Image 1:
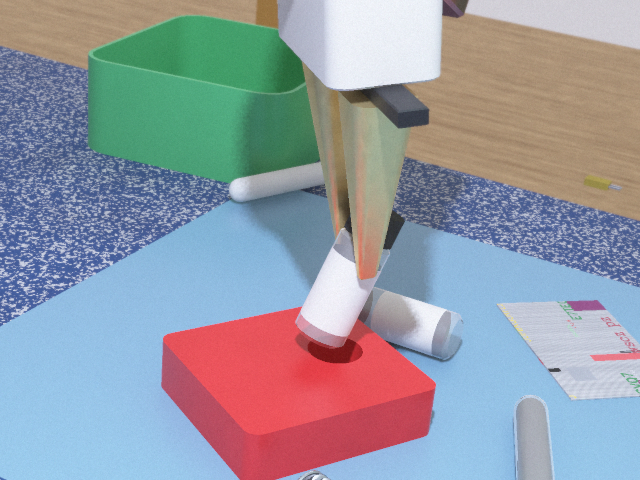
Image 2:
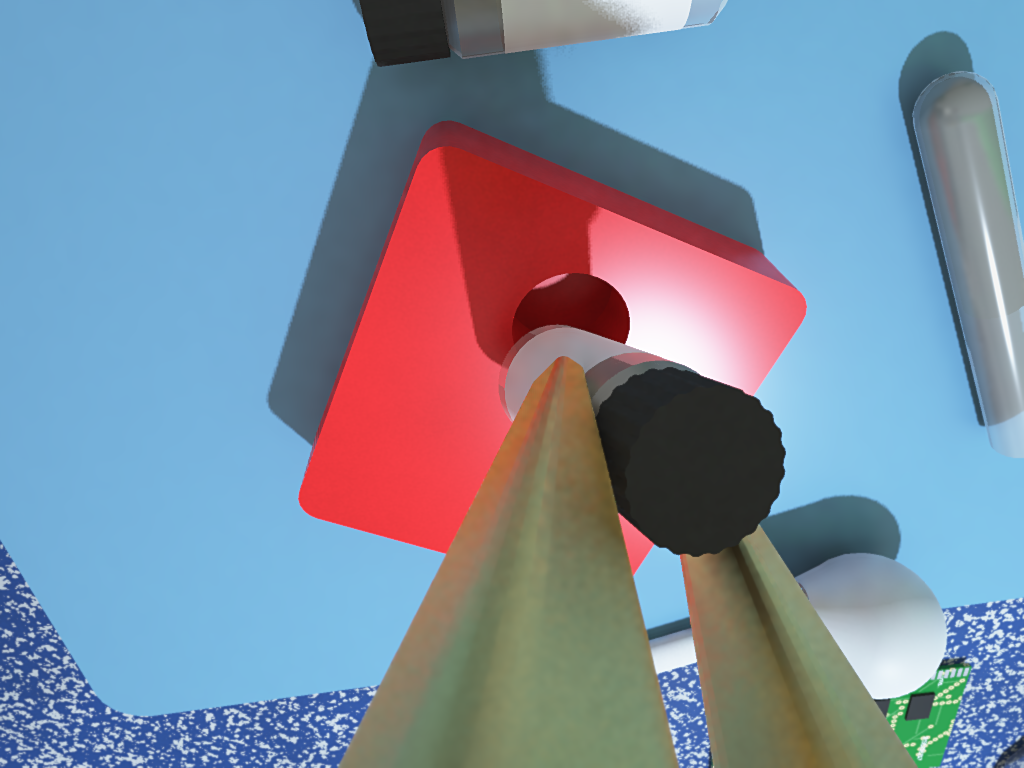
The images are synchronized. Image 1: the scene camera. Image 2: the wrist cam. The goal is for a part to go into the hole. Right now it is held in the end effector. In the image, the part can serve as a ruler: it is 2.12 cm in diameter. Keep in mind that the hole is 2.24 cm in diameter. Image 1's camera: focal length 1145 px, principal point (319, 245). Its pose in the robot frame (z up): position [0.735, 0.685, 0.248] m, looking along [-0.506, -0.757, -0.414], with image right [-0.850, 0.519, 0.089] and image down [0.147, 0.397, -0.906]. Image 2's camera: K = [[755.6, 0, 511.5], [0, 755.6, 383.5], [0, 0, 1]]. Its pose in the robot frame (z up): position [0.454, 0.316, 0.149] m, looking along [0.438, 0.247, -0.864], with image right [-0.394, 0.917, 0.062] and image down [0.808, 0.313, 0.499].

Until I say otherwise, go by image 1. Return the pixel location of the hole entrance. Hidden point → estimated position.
(335, 349)
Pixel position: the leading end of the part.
(317, 336)
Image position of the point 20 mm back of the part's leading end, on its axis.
(339, 293)
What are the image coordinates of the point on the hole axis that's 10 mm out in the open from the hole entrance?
(337, 327)
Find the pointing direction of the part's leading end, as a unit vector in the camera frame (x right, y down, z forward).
[-0.43, 0.87, 0.24]
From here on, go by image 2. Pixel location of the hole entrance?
(571, 328)
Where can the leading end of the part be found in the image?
(551, 380)
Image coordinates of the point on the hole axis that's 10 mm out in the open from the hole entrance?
(578, 353)
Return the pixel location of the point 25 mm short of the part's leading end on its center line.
(601, 410)
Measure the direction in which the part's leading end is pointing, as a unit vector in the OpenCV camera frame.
[-0.26, -0.18, 0.95]
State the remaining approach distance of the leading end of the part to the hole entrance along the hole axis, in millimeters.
6.9 mm
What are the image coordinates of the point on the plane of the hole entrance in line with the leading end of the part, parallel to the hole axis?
(547, 363)
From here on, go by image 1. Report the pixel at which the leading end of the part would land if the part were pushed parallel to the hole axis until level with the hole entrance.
(316, 352)
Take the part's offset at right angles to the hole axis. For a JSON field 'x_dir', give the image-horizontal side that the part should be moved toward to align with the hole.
right
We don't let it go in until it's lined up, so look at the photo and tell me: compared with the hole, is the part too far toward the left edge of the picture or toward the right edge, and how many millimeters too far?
Toward the left edge, 7.4 mm
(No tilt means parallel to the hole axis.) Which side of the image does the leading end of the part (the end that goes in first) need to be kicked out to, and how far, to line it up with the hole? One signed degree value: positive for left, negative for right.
-20°
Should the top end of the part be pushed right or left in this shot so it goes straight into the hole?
Left.
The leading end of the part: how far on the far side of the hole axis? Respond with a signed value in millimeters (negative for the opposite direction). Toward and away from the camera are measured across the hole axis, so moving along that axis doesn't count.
-3.8
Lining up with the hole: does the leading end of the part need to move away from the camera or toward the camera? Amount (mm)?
3.8 mm away
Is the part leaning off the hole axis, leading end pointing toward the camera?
yes
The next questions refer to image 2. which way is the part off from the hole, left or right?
left
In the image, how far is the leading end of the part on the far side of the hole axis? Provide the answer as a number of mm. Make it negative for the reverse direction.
5.8
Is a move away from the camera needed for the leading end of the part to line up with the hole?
no
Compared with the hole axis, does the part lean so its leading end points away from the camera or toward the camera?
away
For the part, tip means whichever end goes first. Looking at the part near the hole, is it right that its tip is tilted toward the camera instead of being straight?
No
